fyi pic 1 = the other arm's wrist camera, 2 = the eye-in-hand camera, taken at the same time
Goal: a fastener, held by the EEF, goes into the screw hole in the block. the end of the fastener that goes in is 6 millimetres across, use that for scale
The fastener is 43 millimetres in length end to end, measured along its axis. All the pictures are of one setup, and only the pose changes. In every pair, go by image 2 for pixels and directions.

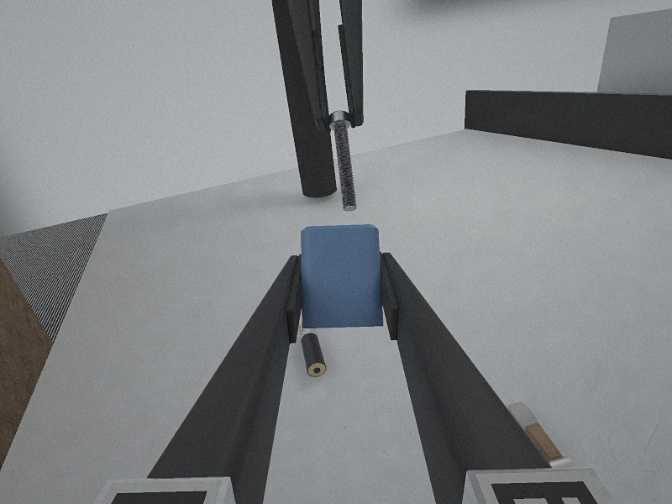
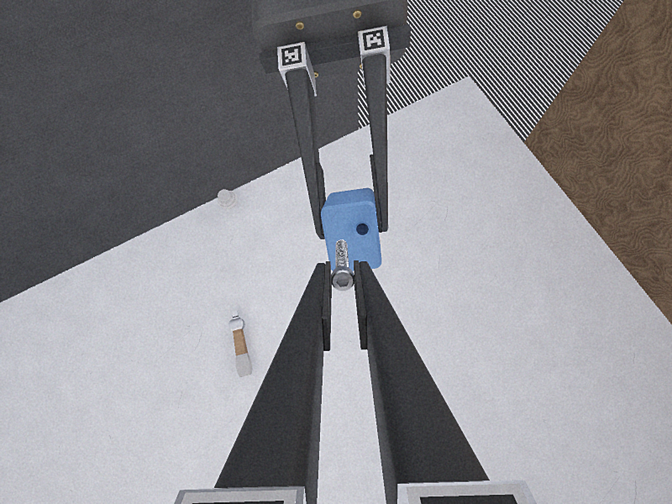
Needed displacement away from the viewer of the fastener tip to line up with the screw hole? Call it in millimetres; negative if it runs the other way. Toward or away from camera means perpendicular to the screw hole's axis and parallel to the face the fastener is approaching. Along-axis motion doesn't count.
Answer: -6

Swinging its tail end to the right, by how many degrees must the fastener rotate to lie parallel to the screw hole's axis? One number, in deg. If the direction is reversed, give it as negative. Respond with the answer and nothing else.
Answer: -4

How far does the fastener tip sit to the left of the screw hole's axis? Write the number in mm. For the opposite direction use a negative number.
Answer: +10

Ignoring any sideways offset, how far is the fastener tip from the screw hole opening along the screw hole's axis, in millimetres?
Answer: 11 mm

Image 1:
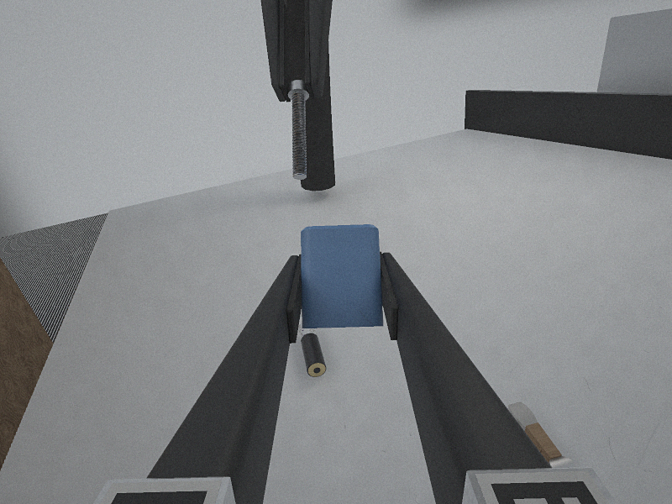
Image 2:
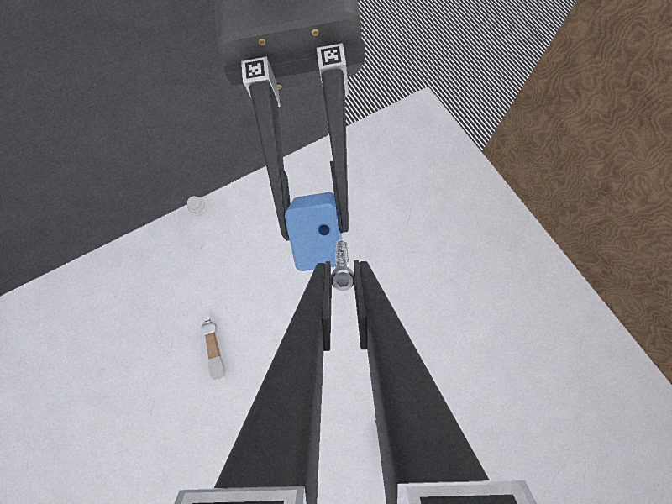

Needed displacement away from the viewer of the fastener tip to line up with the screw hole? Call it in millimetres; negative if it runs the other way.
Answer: +1

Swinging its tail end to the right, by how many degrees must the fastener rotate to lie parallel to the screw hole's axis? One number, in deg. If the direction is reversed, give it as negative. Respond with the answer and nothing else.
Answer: 0

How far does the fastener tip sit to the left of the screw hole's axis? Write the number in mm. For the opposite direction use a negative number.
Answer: -10

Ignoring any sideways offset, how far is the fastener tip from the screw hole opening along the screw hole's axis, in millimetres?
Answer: 25 mm

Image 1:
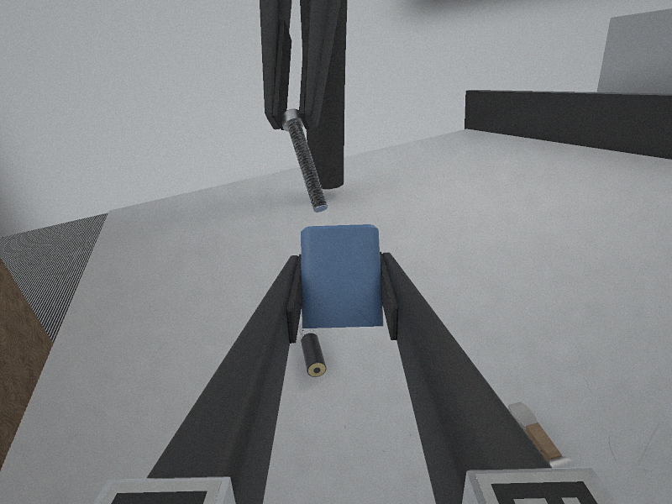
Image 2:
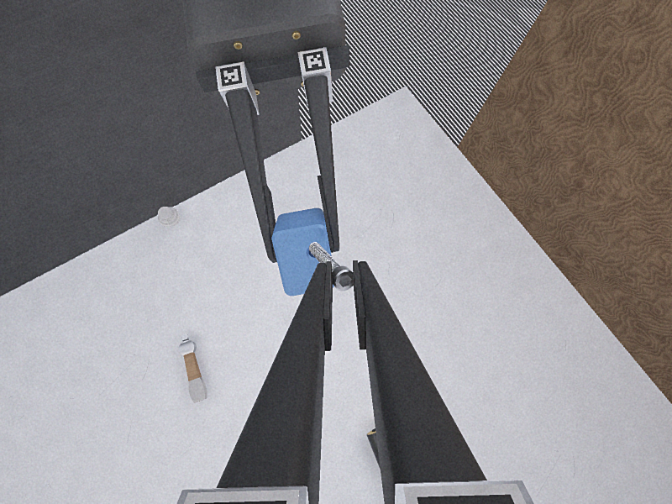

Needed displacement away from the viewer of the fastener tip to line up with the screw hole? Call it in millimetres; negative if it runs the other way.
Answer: +6

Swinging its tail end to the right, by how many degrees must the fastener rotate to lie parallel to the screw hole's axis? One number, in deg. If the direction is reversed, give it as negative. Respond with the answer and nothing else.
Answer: -16

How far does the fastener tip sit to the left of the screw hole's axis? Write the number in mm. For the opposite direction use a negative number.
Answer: 0

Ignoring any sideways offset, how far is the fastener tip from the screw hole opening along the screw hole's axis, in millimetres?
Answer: 9 mm

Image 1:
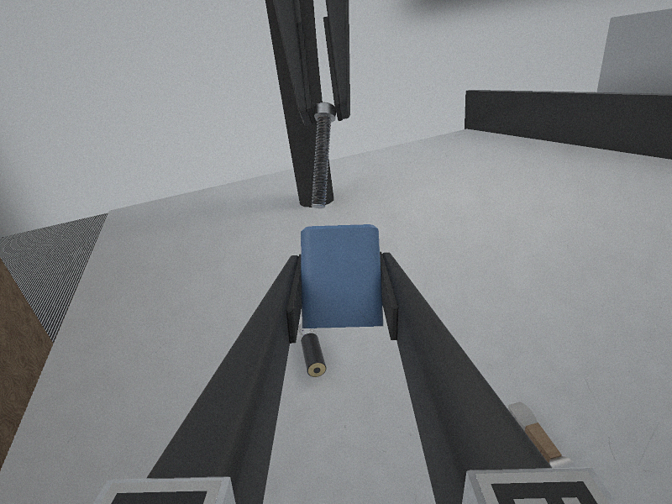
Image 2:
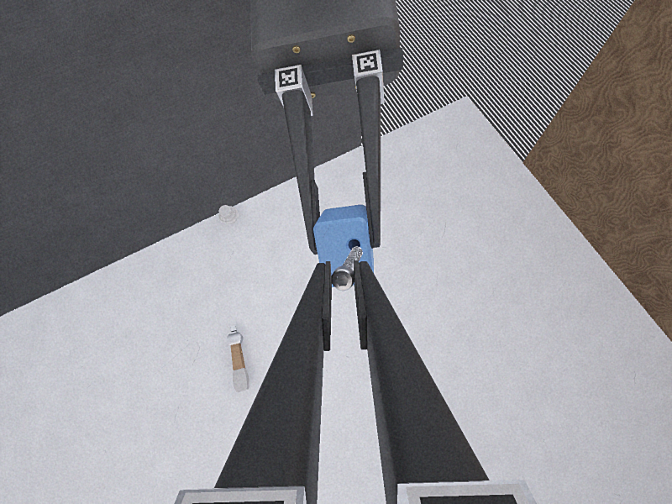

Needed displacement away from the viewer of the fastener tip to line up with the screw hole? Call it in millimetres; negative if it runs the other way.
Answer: +1

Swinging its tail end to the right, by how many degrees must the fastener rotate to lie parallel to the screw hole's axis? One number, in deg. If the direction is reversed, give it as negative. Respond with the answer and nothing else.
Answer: +6

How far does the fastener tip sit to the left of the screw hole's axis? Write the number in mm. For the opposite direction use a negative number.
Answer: -2

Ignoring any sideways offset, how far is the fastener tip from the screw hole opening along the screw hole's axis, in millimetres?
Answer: 11 mm
